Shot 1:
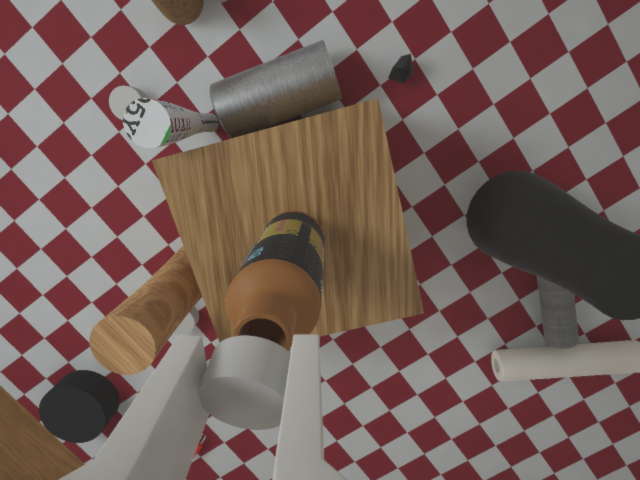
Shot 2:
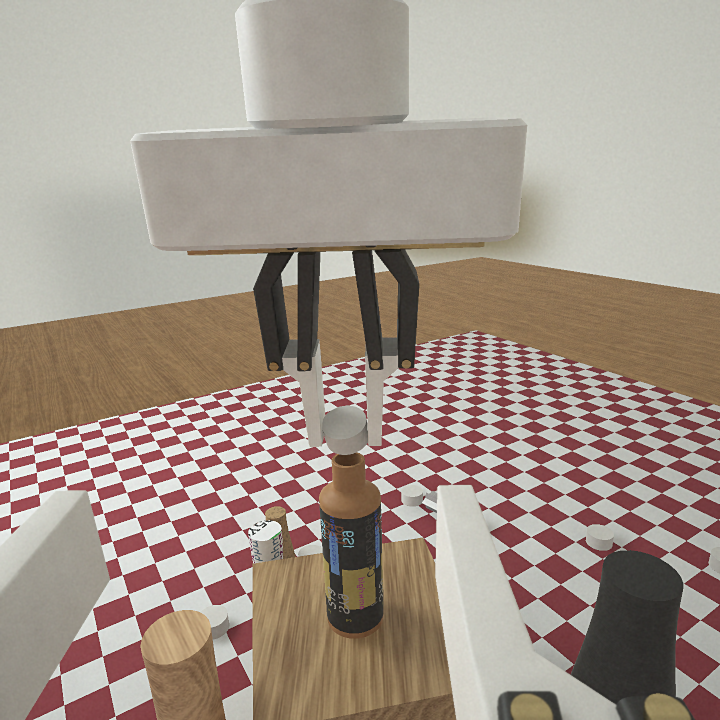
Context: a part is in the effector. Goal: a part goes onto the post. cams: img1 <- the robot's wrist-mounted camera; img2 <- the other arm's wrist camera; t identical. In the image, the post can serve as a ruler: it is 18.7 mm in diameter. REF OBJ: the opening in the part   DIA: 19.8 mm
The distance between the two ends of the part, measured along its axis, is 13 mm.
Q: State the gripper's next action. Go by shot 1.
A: Swing the part's rear end 22° toward the viewer, pivoting on its leading end. Then slide it straight on.
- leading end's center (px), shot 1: (255, 363)
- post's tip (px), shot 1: (262, 340)
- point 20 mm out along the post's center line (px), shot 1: (249, 378)
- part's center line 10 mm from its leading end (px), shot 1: (246, 395)
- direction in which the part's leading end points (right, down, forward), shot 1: [0.13, -0.60, 0.79]
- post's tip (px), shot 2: (348, 458)
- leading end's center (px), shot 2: (348, 437)
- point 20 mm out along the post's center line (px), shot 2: (346, 426)
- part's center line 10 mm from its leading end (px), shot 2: (344, 425)
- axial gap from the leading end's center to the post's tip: 13 mm
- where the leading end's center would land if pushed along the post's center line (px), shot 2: (348, 458)
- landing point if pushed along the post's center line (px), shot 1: (263, 339)
